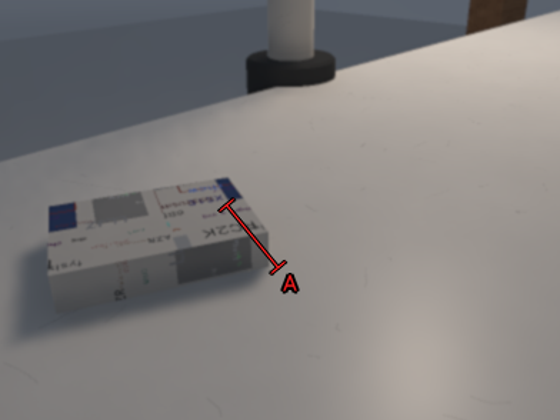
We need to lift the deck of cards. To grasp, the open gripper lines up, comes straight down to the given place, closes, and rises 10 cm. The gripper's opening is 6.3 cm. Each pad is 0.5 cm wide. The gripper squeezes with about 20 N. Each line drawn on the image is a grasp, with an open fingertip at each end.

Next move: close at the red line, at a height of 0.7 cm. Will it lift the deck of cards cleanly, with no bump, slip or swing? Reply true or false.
false
